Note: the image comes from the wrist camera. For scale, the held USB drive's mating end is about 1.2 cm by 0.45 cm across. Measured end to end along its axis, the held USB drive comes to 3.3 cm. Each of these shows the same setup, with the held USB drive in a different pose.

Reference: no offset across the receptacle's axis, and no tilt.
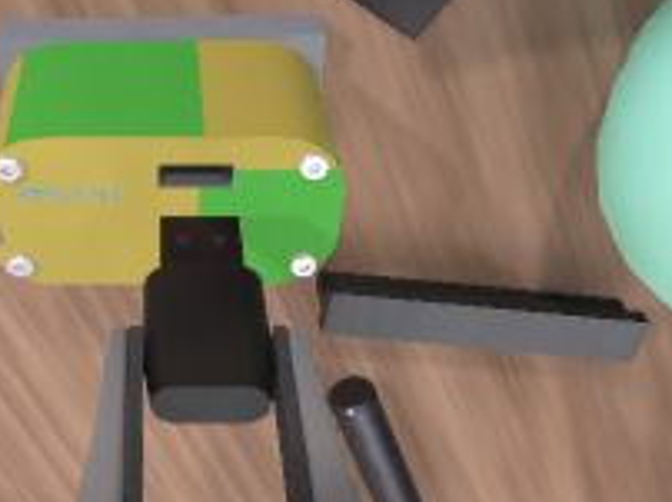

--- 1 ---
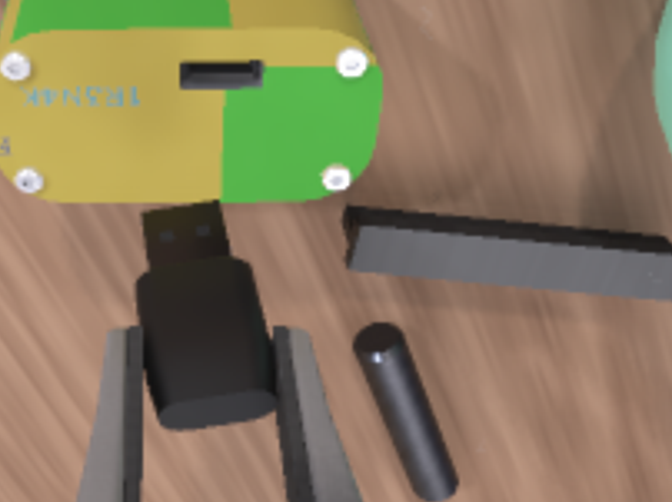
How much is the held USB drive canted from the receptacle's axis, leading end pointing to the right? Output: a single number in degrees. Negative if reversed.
-6

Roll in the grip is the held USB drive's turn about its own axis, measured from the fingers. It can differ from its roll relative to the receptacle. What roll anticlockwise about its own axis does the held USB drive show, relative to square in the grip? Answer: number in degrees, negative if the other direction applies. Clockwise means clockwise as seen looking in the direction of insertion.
+6

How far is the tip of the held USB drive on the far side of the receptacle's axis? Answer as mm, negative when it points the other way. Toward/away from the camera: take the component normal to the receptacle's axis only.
+17.4

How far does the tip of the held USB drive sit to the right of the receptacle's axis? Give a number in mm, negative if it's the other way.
-7.6

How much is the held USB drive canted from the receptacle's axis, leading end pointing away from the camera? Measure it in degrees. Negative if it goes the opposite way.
-7

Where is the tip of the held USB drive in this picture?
[181, 214]

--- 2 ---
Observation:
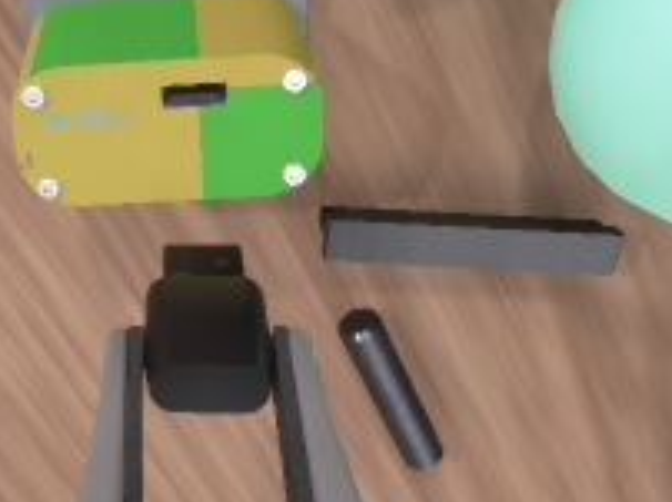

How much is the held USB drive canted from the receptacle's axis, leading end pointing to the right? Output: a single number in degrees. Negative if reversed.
0

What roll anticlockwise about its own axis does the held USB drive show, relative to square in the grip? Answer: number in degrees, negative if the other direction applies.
0

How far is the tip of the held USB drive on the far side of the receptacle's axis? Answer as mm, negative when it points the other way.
+5.3

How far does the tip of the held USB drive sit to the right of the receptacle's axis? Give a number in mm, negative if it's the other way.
-0.5

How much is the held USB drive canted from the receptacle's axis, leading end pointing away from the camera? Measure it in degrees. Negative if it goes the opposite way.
+12

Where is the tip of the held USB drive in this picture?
[202, 256]
